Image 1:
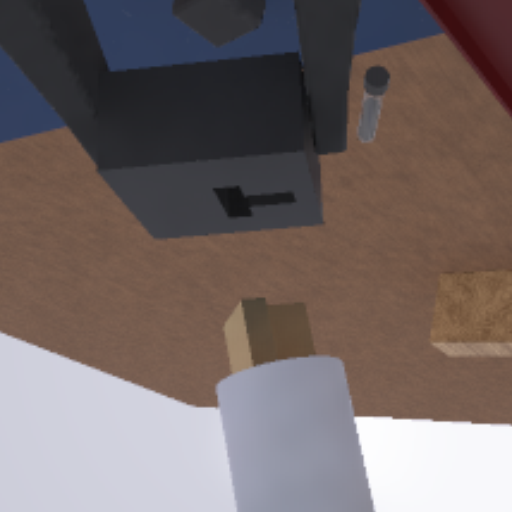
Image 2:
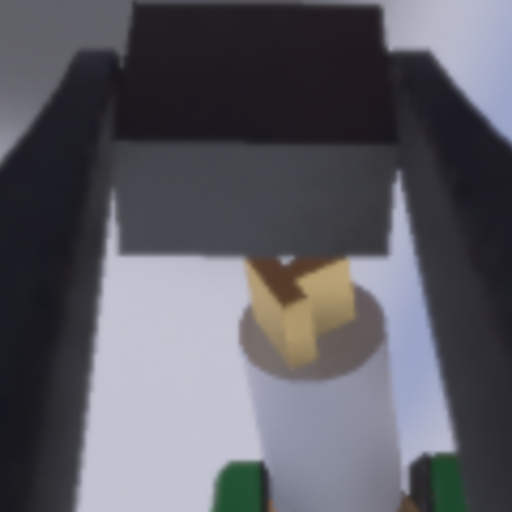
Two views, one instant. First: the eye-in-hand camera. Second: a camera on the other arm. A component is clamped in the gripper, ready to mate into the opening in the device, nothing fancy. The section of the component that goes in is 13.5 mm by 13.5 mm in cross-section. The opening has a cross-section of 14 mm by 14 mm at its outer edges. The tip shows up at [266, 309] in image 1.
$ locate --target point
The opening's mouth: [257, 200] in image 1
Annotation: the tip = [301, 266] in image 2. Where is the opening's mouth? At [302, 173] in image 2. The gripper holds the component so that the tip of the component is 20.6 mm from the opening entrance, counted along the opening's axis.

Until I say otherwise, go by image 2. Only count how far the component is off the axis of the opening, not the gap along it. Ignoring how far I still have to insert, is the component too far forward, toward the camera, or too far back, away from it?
It's too far back.
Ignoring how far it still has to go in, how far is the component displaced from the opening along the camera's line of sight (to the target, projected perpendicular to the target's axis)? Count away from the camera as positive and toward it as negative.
+2.9 mm
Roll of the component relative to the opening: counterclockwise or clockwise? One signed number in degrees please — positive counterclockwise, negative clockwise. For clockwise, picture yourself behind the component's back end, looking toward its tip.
-26
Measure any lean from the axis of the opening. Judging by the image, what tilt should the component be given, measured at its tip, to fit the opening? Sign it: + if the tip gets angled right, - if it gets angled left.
8°
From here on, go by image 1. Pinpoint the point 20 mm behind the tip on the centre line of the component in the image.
[287, 414]
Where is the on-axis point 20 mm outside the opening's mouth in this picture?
[261, 301]
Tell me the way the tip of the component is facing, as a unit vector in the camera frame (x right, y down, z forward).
[-0.20, -0.94, 0.28]
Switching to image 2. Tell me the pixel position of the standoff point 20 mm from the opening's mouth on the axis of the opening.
[298, 276]
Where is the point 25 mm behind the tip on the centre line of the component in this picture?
[319, 377]
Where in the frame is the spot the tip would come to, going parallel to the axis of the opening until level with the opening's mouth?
[306, 160]
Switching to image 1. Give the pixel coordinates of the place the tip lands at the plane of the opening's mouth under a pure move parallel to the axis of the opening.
[262, 206]
